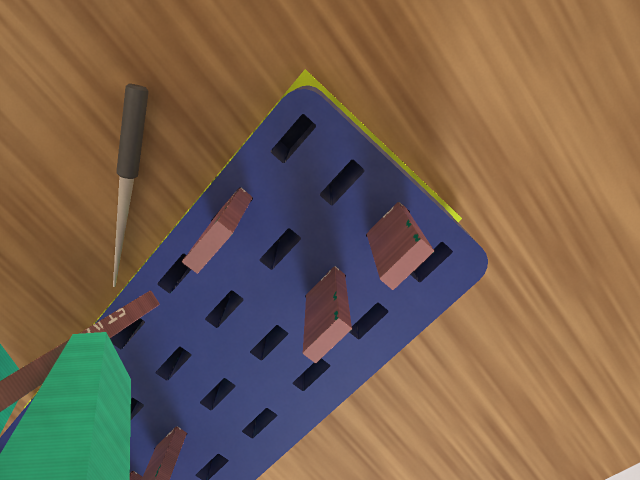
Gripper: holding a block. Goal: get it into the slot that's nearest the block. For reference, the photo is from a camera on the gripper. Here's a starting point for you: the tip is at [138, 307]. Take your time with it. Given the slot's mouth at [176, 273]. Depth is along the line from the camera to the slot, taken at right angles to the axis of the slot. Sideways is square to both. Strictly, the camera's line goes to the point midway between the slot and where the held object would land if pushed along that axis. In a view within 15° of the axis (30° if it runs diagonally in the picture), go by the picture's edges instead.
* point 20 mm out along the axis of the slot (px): [155, 303]
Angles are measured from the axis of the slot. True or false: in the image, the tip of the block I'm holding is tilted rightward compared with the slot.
True
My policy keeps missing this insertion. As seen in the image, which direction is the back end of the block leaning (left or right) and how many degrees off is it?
Left, 14 degrees
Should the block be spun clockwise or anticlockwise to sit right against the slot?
anticlockwise
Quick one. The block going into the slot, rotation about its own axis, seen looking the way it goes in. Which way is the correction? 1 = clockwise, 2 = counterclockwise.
2
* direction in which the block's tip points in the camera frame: [0.24, -0.25, 0.94]
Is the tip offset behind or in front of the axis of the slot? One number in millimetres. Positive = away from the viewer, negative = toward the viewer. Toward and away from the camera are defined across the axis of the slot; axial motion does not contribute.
5.0
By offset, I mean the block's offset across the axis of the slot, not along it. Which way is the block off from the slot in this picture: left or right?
left
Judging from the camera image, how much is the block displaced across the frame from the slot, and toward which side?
3.1 mm toward the left
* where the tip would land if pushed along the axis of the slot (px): [160, 279]
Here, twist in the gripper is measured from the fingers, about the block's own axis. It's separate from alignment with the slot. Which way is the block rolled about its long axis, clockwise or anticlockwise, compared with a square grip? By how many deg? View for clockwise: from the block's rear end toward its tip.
28 deg anticlockwise
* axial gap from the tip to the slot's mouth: 18.6 mm
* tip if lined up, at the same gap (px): [156, 301]
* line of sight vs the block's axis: 43 deg
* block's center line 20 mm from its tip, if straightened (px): [106, 347]
